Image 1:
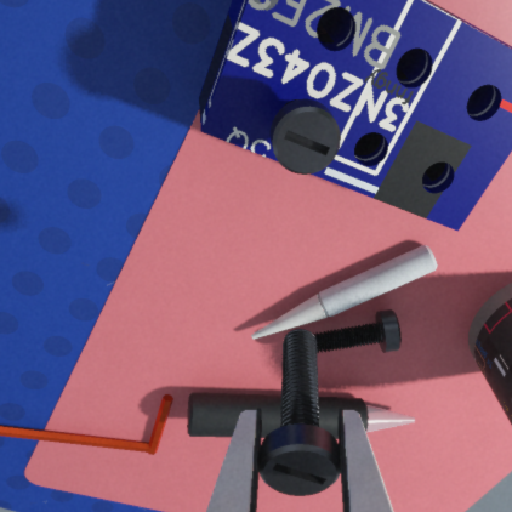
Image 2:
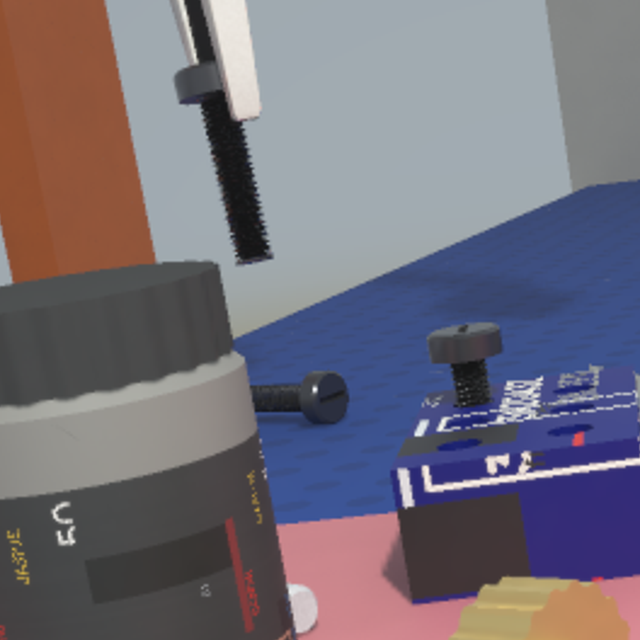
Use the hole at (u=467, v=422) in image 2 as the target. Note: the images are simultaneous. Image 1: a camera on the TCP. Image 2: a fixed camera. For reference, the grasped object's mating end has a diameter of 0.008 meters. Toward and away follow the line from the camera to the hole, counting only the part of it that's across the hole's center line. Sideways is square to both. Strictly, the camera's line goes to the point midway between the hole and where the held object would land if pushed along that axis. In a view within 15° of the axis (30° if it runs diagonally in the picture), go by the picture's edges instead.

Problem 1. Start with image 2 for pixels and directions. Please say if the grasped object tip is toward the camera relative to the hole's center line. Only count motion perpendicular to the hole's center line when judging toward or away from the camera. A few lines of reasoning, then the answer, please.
Image 2: leading end at (255, 261), hole at (467, 422)
Image 1: leading end at (299, 341), hole at (371, 149)
Let g be the gap along the axis, d the offset away from image 2's camera, and s the offset to the right in image 2
s ≈ -35.5 mm
In image 2 it looks 37.6 mm out along the axis: 0.98 g + 0.19 d + 0.01 s = 37.6
In image 1 it looks 26.7 mm out along the axis: 0.45 g - 0.69 d - 0.57 s = 26.7
Solving: g = 36.0 mm, d = 14.1 mm
Final answer: no
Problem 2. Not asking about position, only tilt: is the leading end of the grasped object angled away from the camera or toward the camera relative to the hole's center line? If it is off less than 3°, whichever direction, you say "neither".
toward
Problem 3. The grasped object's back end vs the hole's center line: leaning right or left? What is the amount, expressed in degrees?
left, 3°
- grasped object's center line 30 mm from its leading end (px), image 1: (299, 439)
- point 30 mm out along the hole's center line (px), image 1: (405, 204)
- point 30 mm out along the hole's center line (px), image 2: (443, 271)
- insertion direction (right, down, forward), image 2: [0.14, 0.96, 0.25]
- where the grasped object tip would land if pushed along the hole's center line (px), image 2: (287, 439)
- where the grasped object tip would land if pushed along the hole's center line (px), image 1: (280, 259)
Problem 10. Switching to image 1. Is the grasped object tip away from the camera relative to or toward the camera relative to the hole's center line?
away
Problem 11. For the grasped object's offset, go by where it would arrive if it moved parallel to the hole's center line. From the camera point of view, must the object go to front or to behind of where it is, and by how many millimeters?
To front, 19.9 mm
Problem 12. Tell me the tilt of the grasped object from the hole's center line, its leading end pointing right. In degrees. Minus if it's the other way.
8
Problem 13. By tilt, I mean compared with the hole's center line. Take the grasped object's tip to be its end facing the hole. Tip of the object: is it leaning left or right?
Right.
